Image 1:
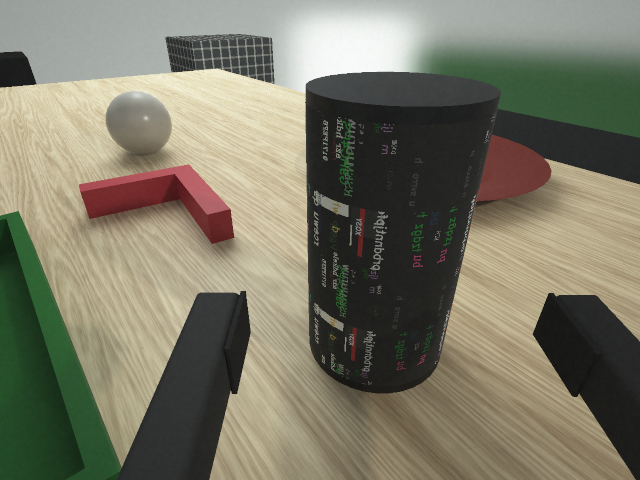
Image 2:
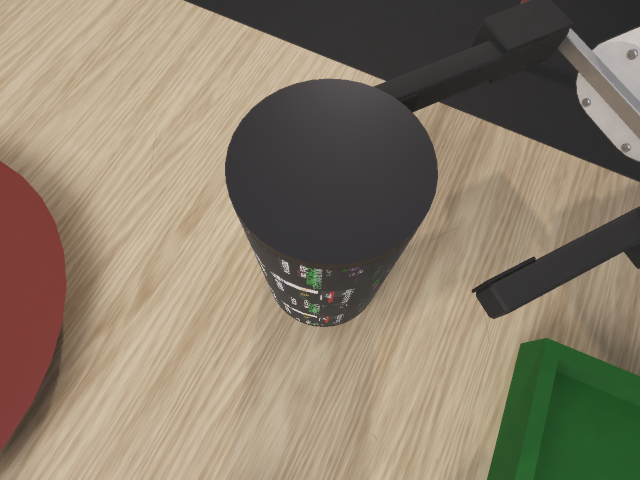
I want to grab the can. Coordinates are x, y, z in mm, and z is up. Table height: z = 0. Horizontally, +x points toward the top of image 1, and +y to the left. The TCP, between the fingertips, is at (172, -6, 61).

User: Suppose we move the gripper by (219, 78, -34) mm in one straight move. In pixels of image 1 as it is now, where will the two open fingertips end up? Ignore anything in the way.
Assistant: (201, 167) and (311, 168)

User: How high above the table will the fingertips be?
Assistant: 27 mm

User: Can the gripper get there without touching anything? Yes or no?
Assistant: No

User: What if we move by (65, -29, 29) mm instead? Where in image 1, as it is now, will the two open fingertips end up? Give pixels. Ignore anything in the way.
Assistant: (333, 157) and (553, 158)

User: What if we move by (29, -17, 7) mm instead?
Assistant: (304, 246) and (552, 247)

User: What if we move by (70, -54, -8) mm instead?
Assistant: (382, 227) and (575, 228)
